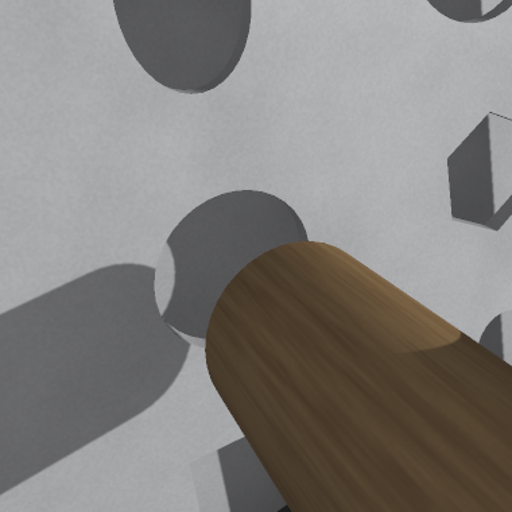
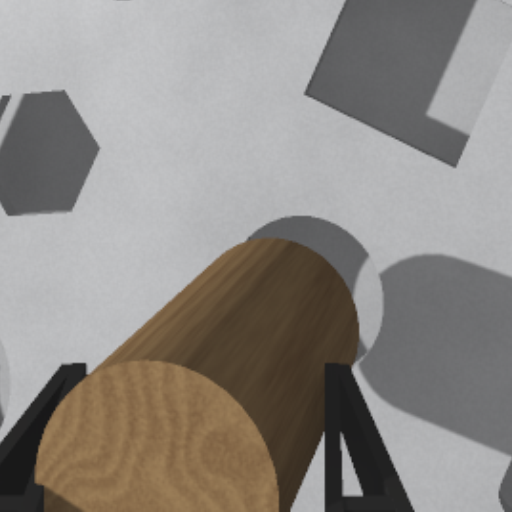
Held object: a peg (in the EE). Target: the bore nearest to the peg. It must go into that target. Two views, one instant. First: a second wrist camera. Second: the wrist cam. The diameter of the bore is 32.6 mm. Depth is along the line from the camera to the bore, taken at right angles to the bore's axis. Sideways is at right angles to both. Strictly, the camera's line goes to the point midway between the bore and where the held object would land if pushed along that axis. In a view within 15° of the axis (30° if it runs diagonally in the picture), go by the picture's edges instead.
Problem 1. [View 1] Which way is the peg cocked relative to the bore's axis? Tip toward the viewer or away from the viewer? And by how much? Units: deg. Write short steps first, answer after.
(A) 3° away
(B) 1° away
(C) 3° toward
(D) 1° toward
If it were straight, the peg would be seen about 40° from end-on
It's seen about 37° from end-on
Its back end leans 40 - 37 = 3° toward the viewer, so its tip points away from the viewer
Answer: A

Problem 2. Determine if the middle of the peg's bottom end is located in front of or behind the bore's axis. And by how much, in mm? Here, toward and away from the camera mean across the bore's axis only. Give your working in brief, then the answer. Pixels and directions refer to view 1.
View 1: tip at (294, 331), bore at (236, 270)
View 2: tip at (273, 325), bore at (303, 298)
Let g be the gap along the axis, d the offset away from view 1's camera, and s the offset to the right in view 1
s ≈ 0.0 mm
In view 1 it looks 13.7 mm out along the axis: 0.55 g + 0.83 d = 13.7
In view 2 it looks 6.8 mm out along the axis: 0.33 g - 0.66 d + 0.68 s = 6.8
Solving: g = 23.1 mm, d = 1.2 mm
Answer: behind, 1.2 mm
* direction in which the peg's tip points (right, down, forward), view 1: [-0.40, -0.15, 0.91]
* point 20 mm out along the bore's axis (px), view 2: (278, 327)
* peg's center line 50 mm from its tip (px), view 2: (175, 462)
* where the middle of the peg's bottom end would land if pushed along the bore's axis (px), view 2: (303, 293)
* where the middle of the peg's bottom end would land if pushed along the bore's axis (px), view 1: (239, 274)

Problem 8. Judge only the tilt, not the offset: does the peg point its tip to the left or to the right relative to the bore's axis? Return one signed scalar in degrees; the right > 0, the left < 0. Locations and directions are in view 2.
0

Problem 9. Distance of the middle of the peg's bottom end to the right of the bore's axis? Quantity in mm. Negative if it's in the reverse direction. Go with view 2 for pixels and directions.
-0.1

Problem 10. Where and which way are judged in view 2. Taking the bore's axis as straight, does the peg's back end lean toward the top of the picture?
no
